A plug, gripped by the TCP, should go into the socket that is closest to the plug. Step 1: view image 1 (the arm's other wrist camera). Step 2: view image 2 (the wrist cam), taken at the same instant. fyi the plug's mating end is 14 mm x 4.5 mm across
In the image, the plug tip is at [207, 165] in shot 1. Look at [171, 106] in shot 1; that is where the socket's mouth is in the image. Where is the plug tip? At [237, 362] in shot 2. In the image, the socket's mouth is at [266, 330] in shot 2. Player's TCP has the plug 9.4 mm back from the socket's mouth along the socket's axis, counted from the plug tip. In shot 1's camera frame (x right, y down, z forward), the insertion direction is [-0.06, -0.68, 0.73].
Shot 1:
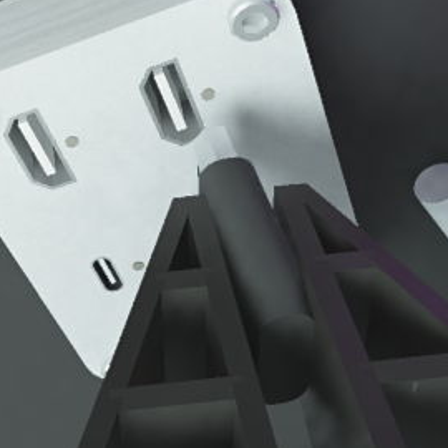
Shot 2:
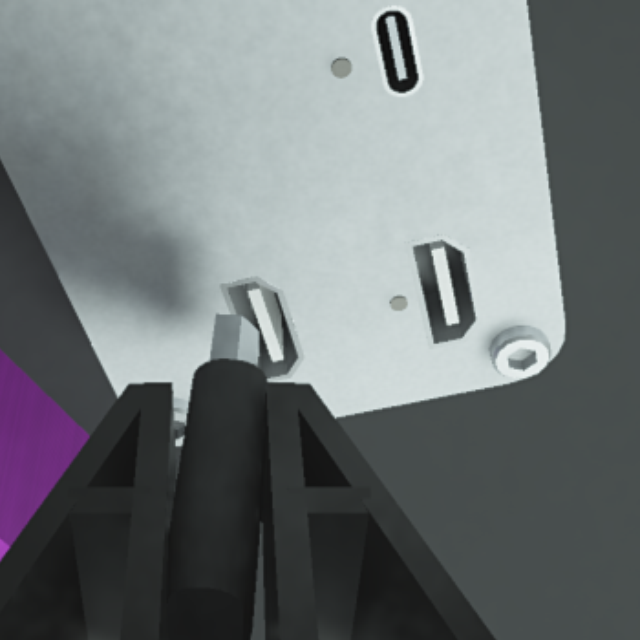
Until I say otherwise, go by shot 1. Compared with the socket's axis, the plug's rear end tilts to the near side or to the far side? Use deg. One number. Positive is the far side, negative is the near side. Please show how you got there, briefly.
Tip at [207, 165]
30 mm back along its center line: [273, 332]
If it were straight, that would be at [252, 338]
The difference has a component of 1.4 px to the near side
At about 5.11 px/mm, that's 1.4 / 5.11 = 0.3 mm
Its rear end leans asin(0.3 / 30) = 1° that way, so its tip points to the far side
=> -1
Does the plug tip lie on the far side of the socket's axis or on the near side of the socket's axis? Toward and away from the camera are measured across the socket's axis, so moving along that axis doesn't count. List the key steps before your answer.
Shot 1: tip at [207, 165], socket at [171, 106]
Shot 2: tip at [237, 362], socket at [266, 330]
Let g be the gap along the axis, d the offset away from shot 1's camera, and s the offset to the right in shot 1
s ≈ 2.8 mm
In shot 1 it looks 9.2 mm out along the axis: 0.65 g + 0.76 d - 0.01 s = 9.2
In shot 2 it looks 3.3 mm out along the axis: 0.66 g - 0.75 d + 0.09 s = 3.3
Solving: g = 9.3 mm, d = 4.2 mm
=> far side
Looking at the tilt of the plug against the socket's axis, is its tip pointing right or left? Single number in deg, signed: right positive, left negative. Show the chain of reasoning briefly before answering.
Tip at [207, 165]
30 mm back along its center line: [273, 332]
If it were straight, that would be at [252, 338]
The difference has a component of 21.9 px right
At about 8.65 px/mm, that's 21.9 / 8.65 = 2.5 mm
Its rear end leans asin(2.5 / 30) = 5° that way, so its tip points left
=> -5
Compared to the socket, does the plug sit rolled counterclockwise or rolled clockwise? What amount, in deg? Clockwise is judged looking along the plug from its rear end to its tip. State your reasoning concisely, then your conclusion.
Across its tip, its midline runs from [191, 168] to [222, 163]
Matched to the socket, that would run from [191, 171] to [222, 159]
So it's rolled about 16° clockwise
=> 16° clockwise
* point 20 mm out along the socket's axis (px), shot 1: [194, 204]
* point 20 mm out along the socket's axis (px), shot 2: [271, 459]
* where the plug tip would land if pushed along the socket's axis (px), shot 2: [236, 306]
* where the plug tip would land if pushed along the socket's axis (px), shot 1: [195, 122]
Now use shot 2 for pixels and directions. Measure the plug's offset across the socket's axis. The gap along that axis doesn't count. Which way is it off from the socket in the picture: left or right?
Left
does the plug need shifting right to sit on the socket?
yes
